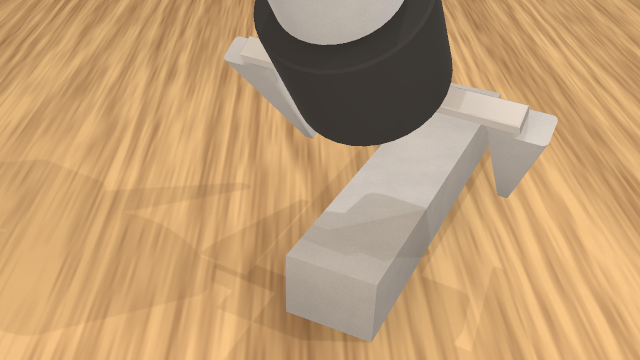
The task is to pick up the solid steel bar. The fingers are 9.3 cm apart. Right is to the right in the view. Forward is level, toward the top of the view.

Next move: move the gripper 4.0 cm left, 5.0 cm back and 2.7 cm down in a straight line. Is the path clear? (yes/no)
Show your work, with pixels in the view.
Path of the gripper's tip: (401, 161) to (312, 274)
Height above the table: 3.4 cm to 0.6 cm
Nothing is in the way.
Answer: yes
